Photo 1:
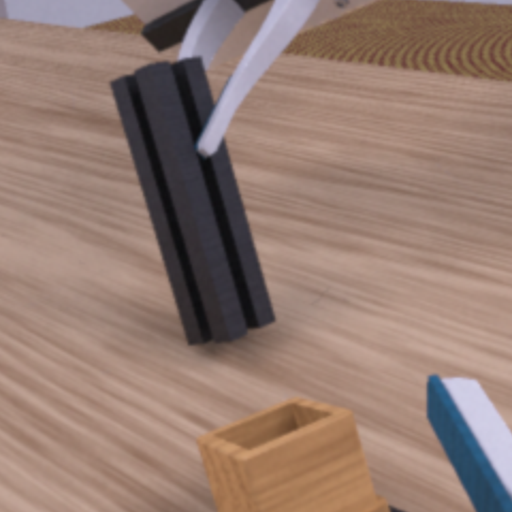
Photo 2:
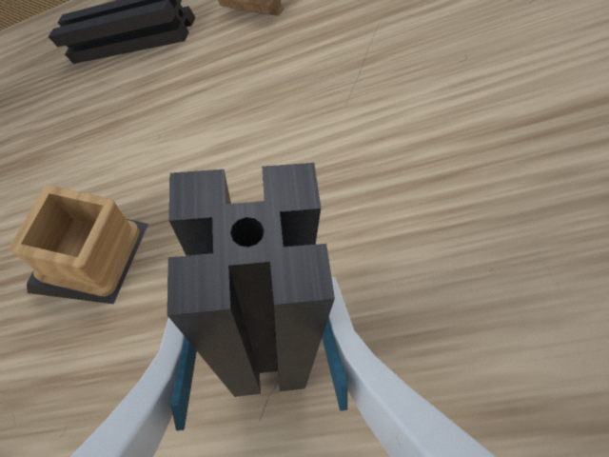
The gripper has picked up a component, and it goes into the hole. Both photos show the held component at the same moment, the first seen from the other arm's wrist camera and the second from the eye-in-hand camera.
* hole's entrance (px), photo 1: (271, 424)
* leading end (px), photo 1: (232, 333)
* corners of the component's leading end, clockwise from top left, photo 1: (188, 345), (233, 325), (276, 320), (231, 342)
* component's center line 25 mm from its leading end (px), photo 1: (209, 255)
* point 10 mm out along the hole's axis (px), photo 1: (258, 381)
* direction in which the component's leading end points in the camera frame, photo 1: [0.27, 0.95, 0.14]
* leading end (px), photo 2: (267, 356)
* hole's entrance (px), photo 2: (63, 224)
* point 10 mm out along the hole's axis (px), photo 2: (49, 210)
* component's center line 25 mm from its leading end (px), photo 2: (264, 336)
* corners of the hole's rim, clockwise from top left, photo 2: (49, 193), (103, 205), (77, 257), (20, 244)
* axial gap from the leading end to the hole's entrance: 7 mm
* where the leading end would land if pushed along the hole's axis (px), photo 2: (268, 361)
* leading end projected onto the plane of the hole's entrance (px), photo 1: (238, 354)
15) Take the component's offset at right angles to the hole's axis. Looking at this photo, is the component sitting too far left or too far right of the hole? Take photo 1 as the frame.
It's sitting too far left.
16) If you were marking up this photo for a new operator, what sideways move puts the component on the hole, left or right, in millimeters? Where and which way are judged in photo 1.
Right, 3 mm
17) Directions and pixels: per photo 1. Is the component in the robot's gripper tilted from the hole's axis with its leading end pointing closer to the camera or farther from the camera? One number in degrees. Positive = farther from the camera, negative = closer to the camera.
0
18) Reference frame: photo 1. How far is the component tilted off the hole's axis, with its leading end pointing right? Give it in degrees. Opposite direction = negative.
0
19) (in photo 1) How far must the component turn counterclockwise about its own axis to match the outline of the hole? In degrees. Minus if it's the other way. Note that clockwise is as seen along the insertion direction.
-19
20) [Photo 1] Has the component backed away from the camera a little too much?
Yes
